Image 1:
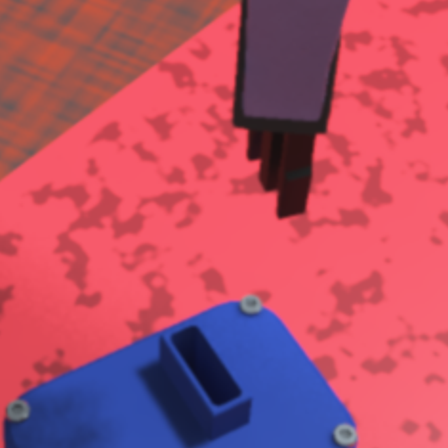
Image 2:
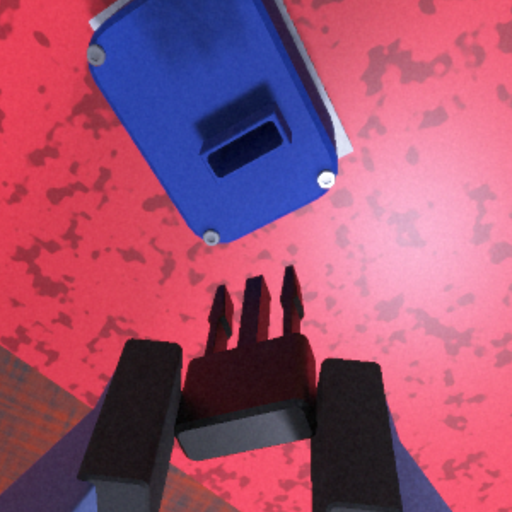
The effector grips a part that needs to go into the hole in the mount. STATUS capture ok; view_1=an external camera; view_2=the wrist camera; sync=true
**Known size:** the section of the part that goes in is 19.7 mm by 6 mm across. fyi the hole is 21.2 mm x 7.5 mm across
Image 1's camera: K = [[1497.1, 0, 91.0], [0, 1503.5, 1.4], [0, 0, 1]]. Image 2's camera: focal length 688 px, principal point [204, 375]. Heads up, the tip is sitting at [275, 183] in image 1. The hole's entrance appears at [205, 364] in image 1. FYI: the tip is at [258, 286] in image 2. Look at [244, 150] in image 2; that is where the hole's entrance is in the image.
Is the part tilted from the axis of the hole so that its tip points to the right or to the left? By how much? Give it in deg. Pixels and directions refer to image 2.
0°

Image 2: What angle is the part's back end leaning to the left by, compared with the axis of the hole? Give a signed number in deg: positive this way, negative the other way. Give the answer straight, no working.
0

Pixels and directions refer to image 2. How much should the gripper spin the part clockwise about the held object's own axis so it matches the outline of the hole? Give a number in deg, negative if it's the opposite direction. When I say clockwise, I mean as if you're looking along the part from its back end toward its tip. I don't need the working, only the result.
-10

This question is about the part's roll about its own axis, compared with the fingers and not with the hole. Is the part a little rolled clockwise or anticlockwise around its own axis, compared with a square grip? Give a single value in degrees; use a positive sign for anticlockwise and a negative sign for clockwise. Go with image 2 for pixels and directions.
+24

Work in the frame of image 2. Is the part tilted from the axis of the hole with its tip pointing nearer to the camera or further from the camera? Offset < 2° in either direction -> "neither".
neither

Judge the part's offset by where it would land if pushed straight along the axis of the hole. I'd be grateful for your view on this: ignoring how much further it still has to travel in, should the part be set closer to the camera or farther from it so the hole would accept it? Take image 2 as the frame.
closer

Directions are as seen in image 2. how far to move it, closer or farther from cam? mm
closer, 11 mm

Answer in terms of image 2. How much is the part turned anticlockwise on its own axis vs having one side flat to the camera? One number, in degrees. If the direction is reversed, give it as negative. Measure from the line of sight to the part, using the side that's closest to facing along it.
+24
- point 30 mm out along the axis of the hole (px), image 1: [211, 282]
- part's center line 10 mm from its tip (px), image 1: [279, 150]
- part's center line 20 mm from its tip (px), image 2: [253, 336]
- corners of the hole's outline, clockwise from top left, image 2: [204, 156], [272, 118], [285, 143], [218, 179]
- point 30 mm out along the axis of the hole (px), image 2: [236, 192]
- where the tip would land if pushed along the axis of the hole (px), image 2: [268, 192]
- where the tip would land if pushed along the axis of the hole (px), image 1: [257, 340]
